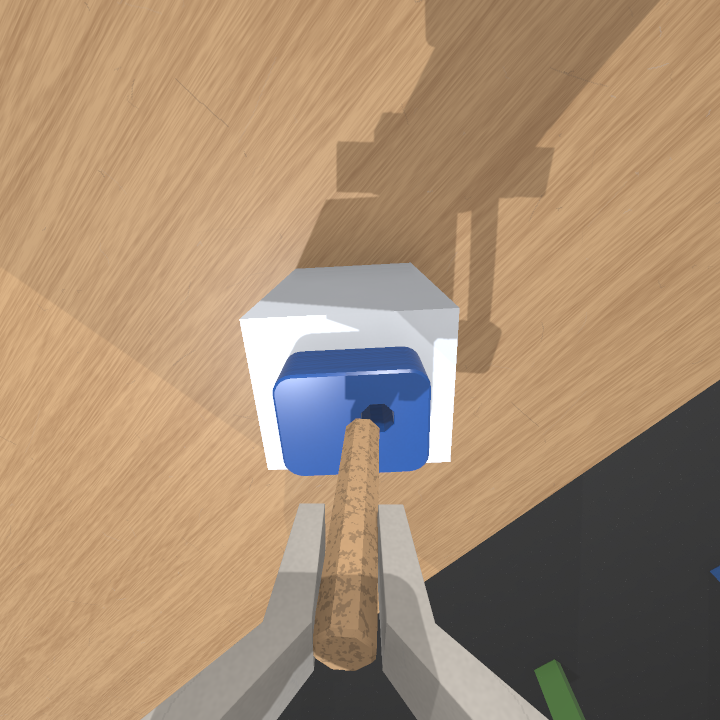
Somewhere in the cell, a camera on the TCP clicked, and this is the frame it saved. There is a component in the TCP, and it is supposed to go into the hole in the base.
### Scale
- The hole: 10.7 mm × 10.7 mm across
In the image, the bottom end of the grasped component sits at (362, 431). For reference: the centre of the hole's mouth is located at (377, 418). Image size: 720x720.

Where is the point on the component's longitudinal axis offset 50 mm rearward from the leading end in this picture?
(348, 590)
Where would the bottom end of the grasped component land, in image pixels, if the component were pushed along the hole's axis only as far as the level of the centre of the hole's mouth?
(362, 421)
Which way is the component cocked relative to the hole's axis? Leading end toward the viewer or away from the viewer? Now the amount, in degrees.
0°
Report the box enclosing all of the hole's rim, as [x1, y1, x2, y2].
[361, 404, 394, 432]
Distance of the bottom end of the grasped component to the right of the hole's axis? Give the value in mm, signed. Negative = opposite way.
-5.0
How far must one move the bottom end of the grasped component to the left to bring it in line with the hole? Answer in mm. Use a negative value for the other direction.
-5.0
